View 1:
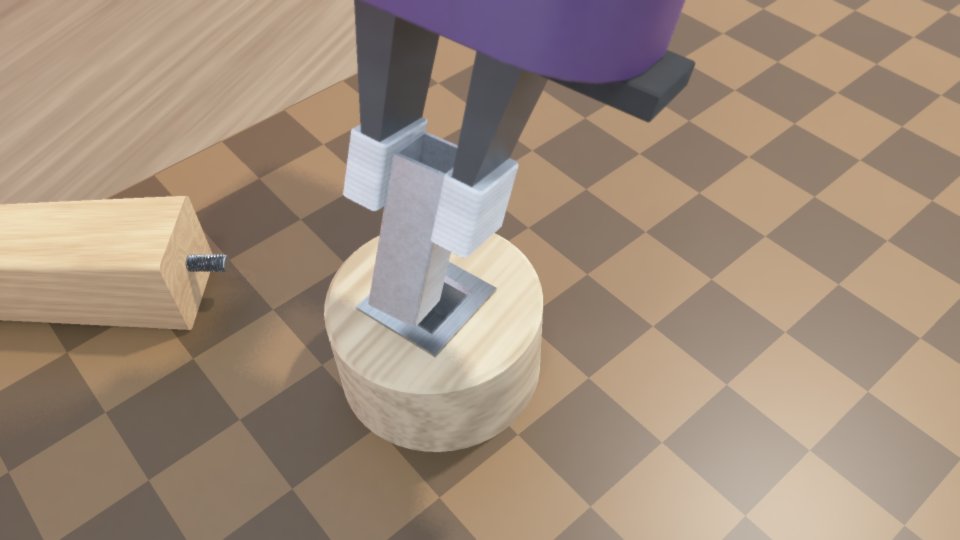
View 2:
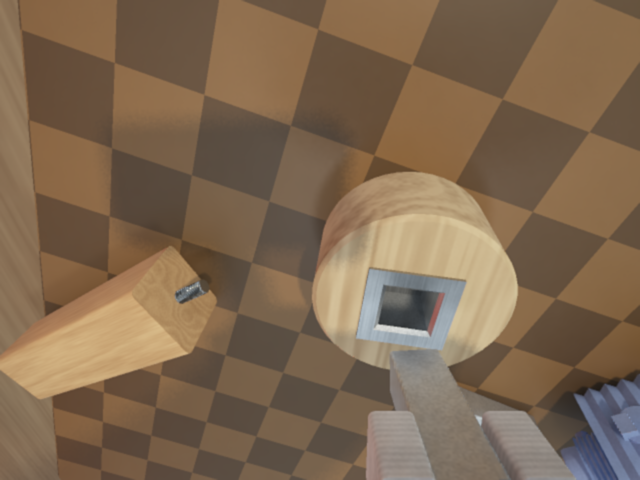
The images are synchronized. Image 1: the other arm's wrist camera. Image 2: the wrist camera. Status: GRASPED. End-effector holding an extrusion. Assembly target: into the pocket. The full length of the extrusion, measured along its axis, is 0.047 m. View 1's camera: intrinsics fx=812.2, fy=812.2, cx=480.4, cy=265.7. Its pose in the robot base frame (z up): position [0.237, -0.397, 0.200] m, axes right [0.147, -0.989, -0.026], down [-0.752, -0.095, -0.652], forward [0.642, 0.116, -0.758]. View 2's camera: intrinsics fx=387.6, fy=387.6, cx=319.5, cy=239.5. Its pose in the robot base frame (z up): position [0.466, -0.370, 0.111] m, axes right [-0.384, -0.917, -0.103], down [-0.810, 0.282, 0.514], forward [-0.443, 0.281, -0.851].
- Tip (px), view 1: (404, 301)
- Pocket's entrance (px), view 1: (426, 297)
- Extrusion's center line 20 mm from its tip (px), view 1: (416, 243)
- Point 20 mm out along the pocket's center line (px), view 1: (421, 251)
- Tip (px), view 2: (414, 371)
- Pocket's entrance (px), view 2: (407, 312)
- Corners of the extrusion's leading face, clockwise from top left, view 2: (389, 351), (438, 348), (437, 391), (390, 393)
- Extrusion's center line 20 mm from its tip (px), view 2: (432, 415)
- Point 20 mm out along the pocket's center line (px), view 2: (414, 360)
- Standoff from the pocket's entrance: 13 mm
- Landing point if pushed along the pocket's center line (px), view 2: (410, 340)
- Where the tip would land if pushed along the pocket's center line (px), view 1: (409, 329)
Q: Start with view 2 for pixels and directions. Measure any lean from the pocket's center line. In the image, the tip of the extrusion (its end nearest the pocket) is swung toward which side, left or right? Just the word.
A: left
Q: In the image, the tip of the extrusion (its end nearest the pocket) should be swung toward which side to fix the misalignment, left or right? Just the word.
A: right
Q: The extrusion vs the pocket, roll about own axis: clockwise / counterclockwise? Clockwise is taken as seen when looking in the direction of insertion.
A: Counterclockwise
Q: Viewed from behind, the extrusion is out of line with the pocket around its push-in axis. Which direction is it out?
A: Counterclockwise
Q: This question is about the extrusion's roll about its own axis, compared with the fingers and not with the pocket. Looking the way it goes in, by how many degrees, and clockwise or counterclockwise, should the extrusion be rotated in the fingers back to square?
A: It should be rotated 3° clockwise back to square.
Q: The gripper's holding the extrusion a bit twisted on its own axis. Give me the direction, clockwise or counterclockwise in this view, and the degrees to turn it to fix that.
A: Clockwise, 3°
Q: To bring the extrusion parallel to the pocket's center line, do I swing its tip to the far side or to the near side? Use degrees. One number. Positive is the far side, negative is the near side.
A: -15
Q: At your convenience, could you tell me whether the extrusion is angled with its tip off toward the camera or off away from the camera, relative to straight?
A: Away
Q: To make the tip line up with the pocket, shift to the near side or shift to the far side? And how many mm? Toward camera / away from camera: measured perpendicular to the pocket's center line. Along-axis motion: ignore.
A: 13 mm to the near side
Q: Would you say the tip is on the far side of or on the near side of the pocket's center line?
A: Far side
